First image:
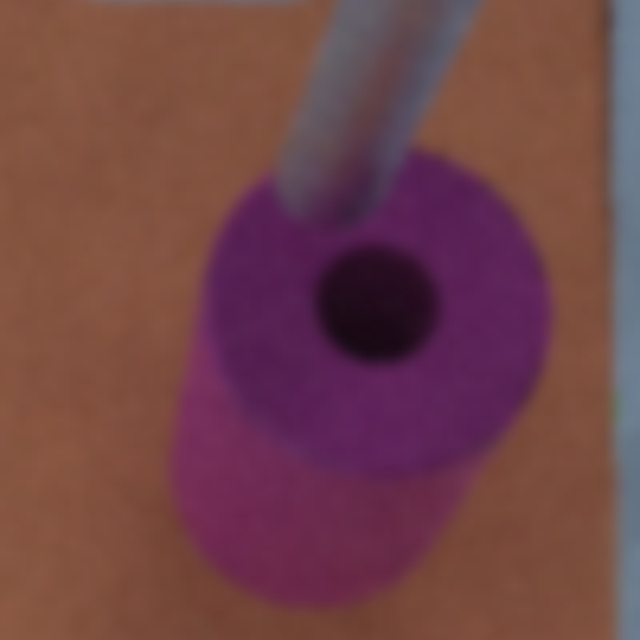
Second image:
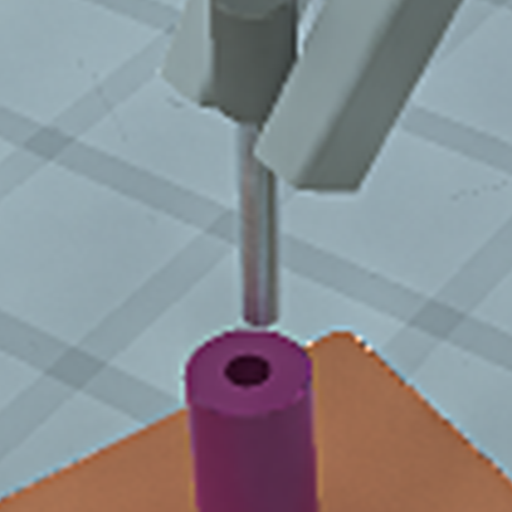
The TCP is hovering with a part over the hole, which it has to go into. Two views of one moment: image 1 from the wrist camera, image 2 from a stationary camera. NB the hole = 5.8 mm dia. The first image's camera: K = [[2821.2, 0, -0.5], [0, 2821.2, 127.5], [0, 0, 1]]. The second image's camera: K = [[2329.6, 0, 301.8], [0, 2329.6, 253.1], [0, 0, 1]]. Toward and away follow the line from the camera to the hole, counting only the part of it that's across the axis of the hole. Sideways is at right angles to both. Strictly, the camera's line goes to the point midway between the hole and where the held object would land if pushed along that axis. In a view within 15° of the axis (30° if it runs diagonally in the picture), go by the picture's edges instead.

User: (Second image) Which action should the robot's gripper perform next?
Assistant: Tilt the part's rear end 2 deg further from the camera, pivoting on its tip. Shift the part 2.1 mm to the left and 4.5 mm nearer to the camera. Then slide it straight in.
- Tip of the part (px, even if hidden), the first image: (328, 181)
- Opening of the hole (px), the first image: (377, 303)
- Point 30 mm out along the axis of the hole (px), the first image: (470, 74)
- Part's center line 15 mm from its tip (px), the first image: (381, 61)
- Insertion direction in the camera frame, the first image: [0.01, 0.33, 0.94]
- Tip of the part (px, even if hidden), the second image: (261, 316)
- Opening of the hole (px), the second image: (248, 370)
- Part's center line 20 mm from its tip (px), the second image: (258, 198)
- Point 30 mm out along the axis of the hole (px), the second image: (235, 186)
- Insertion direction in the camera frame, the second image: [0.03, 0.75, 0.66]
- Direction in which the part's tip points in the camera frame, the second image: [0.01, 0.73, 0.68]
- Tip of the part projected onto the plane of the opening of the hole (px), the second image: (263, 344)
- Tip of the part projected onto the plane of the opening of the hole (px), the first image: (318, 213)
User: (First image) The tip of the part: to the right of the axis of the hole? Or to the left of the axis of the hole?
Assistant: Left
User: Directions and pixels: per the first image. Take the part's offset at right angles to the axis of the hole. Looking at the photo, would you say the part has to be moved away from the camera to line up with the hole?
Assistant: No
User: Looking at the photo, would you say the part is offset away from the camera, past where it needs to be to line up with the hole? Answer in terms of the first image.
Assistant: Yes
